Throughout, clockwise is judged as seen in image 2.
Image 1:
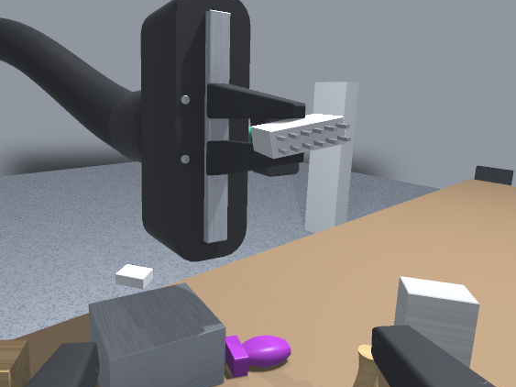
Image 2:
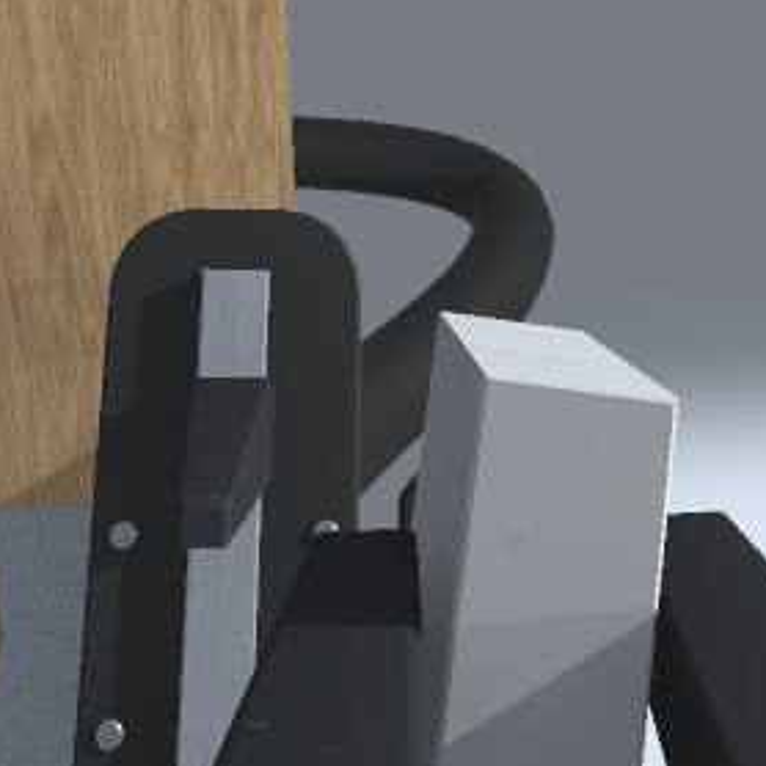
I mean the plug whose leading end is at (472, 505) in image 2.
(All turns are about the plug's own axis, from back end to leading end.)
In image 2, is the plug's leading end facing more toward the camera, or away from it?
Away
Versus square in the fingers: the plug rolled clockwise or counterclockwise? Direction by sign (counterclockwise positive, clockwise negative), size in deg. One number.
-11
